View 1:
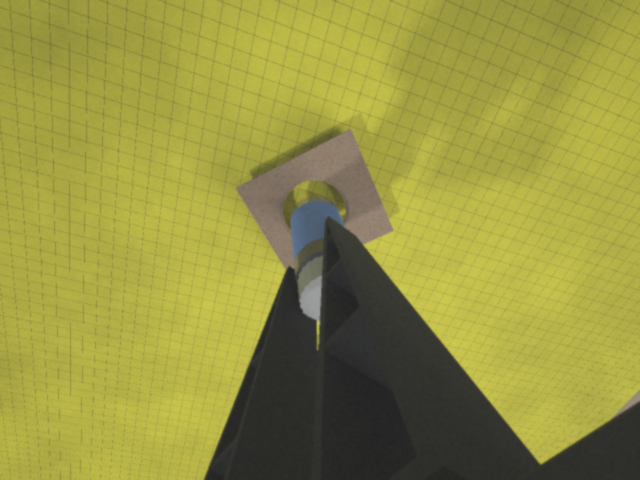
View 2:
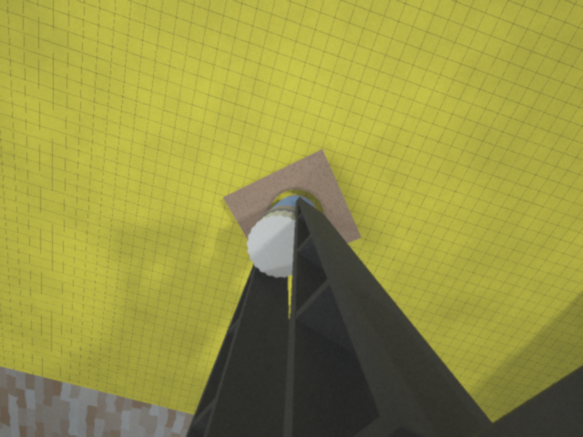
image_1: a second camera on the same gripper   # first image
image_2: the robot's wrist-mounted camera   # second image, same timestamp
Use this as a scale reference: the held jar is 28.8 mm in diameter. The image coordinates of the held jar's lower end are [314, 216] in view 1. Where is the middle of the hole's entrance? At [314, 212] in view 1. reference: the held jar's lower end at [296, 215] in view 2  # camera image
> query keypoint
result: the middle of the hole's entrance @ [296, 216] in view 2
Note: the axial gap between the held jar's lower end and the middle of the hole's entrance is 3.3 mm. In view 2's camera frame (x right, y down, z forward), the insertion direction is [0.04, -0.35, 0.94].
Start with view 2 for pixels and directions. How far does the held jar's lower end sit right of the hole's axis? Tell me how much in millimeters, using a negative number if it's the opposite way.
0.0
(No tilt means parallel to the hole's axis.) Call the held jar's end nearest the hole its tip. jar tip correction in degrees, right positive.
-5
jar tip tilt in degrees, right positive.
5
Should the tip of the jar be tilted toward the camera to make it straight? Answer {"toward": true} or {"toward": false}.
{"toward": true}
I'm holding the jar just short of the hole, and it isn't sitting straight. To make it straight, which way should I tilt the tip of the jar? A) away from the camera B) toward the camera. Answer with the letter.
B
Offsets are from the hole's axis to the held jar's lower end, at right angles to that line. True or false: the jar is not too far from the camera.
True
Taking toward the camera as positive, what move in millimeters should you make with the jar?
-1.7 mm
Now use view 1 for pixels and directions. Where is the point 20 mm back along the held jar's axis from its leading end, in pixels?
[318, 234]
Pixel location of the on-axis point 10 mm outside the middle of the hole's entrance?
[314, 217]
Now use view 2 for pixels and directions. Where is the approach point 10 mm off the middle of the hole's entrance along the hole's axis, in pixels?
[295, 221]
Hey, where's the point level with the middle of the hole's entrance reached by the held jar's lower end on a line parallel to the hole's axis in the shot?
[296, 214]
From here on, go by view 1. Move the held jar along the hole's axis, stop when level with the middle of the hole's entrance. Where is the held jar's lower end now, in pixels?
[314, 214]
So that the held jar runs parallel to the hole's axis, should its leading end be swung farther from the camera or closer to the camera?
Farther
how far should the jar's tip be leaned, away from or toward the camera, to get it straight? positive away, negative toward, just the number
+9°
